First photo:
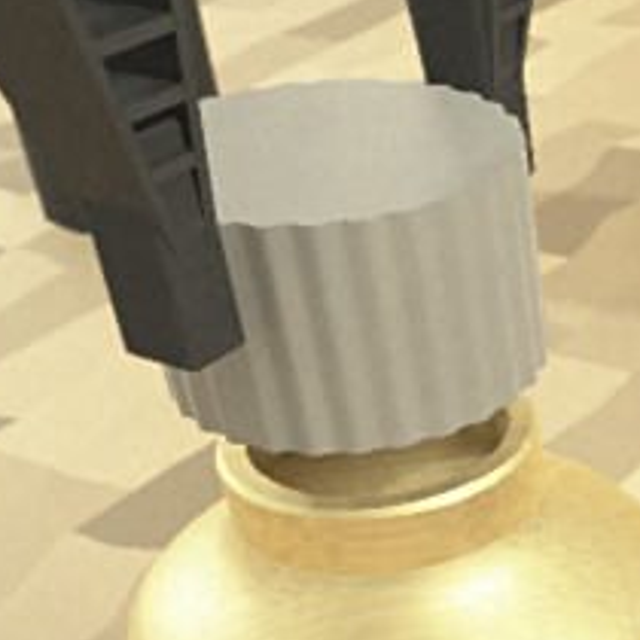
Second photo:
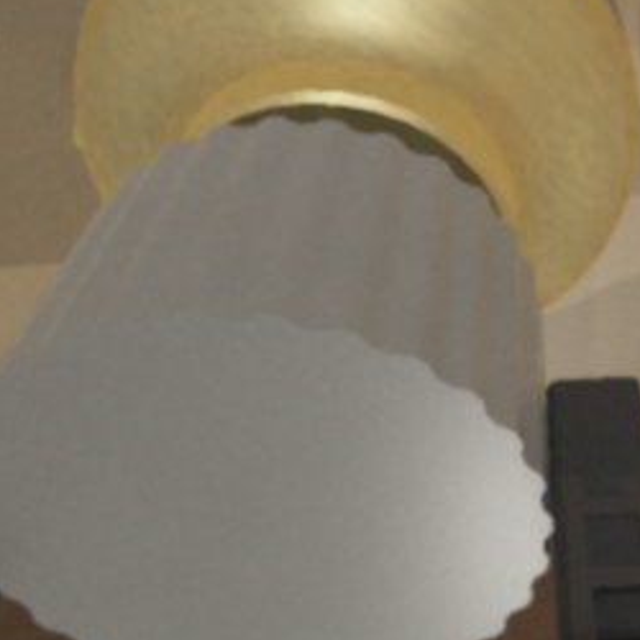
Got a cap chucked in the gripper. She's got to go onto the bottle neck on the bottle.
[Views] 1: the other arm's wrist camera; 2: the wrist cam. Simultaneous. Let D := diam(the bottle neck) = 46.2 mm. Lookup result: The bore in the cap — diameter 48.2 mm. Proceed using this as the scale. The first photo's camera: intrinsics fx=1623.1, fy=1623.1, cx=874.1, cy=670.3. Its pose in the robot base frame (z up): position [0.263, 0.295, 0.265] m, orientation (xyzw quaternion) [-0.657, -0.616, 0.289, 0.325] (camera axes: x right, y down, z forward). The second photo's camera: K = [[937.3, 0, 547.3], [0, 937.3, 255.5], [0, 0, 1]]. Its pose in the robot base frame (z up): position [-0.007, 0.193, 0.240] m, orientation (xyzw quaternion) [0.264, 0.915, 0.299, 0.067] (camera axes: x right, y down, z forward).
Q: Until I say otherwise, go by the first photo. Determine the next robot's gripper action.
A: It's lined up and straight, so guide it straight on.
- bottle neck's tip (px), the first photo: (379, 428)
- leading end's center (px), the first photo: (363, 360)
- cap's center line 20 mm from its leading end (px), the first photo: (337, 226)
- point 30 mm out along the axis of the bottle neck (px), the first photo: (342, 235)
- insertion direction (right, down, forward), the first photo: [-0.02, 0.78, 0.62]
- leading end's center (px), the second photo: (318, 318)
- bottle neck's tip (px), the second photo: (337, 260)
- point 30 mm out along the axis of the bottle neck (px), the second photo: (293, 435)
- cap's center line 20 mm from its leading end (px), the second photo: (285, 445)
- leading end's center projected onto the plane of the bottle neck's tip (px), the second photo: (332, 261)
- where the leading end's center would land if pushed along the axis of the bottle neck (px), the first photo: (377, 430)
